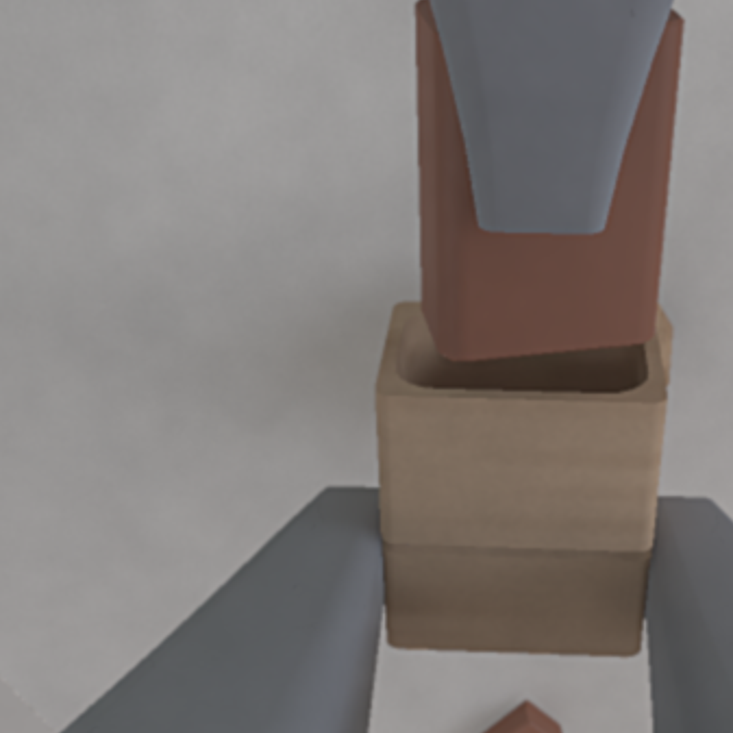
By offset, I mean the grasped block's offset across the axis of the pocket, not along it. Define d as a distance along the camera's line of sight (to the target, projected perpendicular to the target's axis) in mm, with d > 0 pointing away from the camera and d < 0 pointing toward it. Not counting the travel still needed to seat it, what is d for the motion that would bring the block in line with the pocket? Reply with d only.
2
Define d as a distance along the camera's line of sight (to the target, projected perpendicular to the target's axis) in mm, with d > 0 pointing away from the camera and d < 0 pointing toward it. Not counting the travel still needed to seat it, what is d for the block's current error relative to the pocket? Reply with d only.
-2
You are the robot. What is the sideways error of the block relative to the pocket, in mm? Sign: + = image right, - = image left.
+1 mm
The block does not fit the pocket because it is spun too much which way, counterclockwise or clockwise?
counterclockwise
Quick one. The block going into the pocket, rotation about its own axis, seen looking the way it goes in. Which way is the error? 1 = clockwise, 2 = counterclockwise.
2
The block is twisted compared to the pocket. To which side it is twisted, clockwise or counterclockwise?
Counterclockwise
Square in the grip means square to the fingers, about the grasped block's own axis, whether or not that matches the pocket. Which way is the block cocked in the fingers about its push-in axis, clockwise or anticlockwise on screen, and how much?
anticlockwise, 14°
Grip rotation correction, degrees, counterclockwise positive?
-14°
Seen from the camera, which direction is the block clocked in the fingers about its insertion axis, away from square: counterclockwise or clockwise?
counterclockwise
